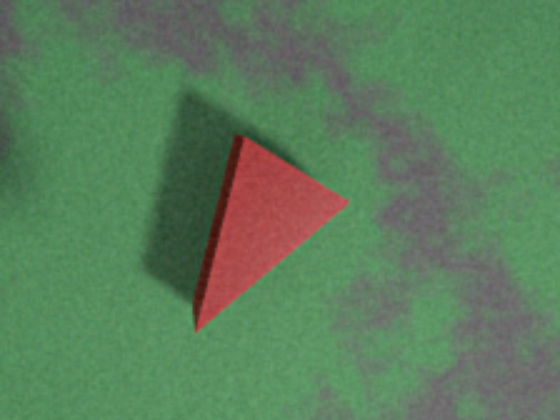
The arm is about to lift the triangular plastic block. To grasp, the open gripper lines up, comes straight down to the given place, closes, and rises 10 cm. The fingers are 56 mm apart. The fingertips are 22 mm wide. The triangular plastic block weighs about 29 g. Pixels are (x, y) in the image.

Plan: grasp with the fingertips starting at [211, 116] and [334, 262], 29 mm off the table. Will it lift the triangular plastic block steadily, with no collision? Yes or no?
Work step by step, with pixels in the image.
Way in: clear.
The fingers overlap it by 4 mm from their tips.
Width at the pads: 33 mm
Once gripped, the pads press on it head-on.
Weight: about 29 g
Center of mass: [256, 218], 10 mm horizontally from the middle of where it's gripped
The pads can hold that.
Answer: Yes
